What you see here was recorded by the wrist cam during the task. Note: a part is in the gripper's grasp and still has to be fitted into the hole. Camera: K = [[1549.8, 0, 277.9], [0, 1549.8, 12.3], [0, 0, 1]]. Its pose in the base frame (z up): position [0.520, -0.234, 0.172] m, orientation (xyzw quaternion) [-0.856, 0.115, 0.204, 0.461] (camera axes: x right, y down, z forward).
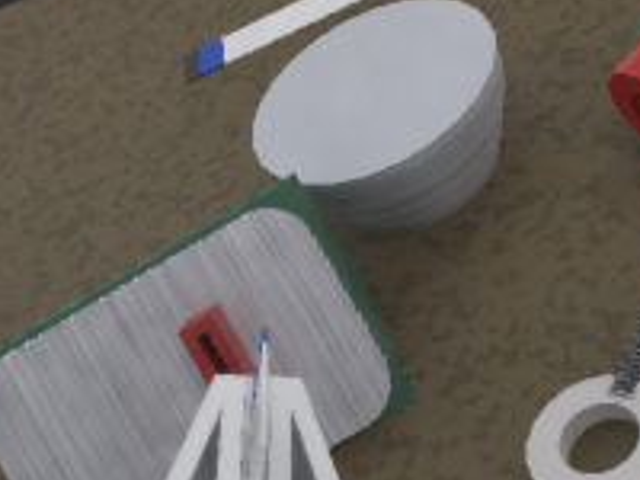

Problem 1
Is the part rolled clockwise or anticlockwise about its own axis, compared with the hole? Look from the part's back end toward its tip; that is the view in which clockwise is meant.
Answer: Clockwise

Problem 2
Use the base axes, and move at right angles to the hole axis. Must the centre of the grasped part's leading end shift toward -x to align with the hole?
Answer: Yes

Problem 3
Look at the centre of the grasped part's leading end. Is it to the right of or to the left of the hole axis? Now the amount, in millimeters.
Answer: Right, 7 mm

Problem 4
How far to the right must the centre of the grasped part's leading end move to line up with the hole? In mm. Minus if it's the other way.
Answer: -7

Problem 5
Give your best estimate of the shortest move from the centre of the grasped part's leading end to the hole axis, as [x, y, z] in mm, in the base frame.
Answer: [-8.8, -2.9, -1.0]
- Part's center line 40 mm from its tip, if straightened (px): (235, 446)
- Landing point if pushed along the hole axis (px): (271, 330)
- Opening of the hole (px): (221, 370)

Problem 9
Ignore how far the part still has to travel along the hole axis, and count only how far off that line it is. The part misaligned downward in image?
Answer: No

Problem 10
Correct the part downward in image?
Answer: Yes
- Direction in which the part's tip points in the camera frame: [-0.01, 0.01, 1.00]
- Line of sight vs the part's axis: 12.1°
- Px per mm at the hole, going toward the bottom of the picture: 6.9

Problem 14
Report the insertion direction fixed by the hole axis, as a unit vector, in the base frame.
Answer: [-0.21, 0.82, -0.53]

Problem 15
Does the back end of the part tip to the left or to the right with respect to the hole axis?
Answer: Right

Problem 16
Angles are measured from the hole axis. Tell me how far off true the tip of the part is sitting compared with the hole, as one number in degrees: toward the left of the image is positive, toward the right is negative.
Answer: 3.2°
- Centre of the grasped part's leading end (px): (259, 368)
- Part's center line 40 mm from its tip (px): (256, 452)

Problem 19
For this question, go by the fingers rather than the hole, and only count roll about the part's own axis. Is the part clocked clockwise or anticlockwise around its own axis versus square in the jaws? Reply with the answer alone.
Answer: Clockwise
